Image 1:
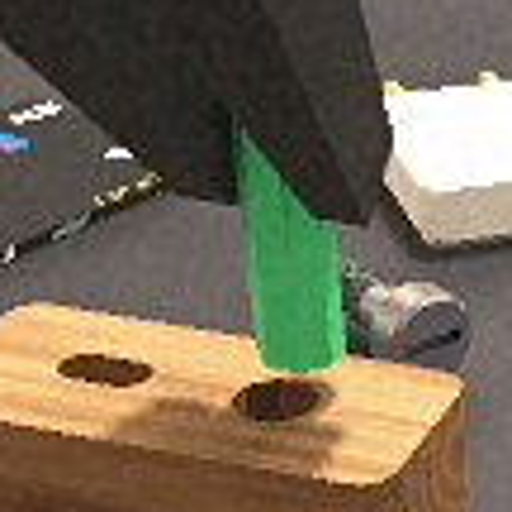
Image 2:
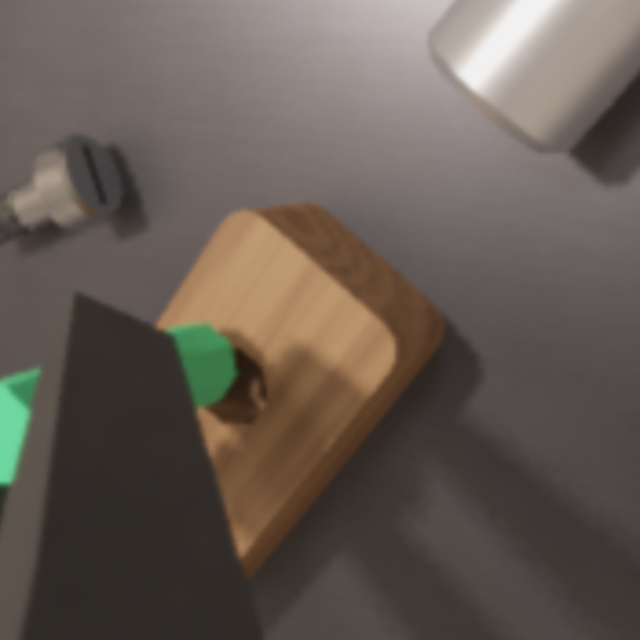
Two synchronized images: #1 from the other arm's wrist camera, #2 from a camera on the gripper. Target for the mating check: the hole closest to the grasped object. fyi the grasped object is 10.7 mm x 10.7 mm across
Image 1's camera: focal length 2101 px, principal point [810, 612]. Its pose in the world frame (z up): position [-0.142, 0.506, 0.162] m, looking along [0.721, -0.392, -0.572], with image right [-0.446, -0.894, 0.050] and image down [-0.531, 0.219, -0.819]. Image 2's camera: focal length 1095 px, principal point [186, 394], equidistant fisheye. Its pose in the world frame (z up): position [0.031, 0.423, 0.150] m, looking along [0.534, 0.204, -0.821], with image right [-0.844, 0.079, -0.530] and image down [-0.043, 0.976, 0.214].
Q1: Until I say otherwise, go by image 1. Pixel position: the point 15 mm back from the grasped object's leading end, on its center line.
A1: [290, 249]
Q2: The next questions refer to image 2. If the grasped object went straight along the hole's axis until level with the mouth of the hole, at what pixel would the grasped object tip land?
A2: [220, 354]
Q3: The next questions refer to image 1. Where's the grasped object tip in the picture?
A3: [302, 353]
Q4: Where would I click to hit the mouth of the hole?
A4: [275, 400]
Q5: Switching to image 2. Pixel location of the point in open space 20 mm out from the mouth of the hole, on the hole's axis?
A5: [152, 419]
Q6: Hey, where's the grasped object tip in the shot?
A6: [200, 362]
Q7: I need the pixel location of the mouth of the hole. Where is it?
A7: [231, 386]
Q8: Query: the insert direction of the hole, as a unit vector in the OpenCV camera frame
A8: [0.53, -0.21, 0.82]
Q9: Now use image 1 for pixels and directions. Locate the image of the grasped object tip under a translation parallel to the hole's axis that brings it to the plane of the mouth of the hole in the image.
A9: [305, 388]
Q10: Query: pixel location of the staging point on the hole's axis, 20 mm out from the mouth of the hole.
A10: [260, 262]
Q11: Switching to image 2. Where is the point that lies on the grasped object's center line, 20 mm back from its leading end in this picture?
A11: [112, 393]
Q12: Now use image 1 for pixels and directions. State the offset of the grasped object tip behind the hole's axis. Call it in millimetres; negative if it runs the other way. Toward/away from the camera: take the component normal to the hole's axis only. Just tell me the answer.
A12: +2
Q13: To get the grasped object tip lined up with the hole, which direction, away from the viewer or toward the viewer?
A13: Toward
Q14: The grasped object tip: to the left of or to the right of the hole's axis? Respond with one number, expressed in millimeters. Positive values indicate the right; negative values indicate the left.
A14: +4
